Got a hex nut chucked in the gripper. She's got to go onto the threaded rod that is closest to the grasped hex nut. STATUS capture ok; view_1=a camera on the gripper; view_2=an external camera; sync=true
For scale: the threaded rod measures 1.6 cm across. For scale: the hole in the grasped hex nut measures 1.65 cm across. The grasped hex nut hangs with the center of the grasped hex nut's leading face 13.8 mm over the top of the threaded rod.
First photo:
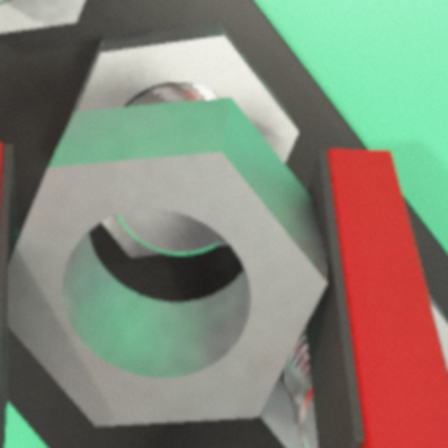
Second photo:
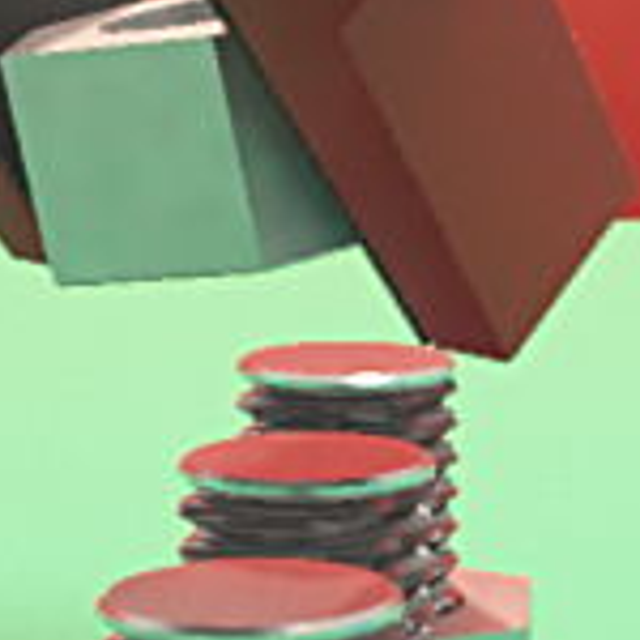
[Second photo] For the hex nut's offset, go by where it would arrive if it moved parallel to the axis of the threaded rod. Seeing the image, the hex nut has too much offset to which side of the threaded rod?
The left

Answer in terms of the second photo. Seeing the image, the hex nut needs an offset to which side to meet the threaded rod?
The right

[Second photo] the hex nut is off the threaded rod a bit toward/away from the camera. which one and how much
away, 1 mm

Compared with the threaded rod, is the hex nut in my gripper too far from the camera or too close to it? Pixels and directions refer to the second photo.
It's too far from the camera.
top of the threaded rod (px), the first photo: x=181, y=187
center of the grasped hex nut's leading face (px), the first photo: x=171, y=226
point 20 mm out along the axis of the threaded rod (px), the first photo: x=188, y=246
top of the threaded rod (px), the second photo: x=307, y=455
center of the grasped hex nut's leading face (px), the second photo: x=286, y=227
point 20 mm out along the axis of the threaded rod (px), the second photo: x=303, y=126
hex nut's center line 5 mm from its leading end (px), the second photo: x=268, y=146
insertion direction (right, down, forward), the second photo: [-0.03, 0.98, 0.21]
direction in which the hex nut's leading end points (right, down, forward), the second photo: [0.16, 0.95, 0.27]
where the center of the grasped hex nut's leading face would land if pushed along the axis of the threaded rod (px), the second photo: x=289, y=452
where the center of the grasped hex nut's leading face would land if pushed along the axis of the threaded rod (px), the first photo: x=168, y=188
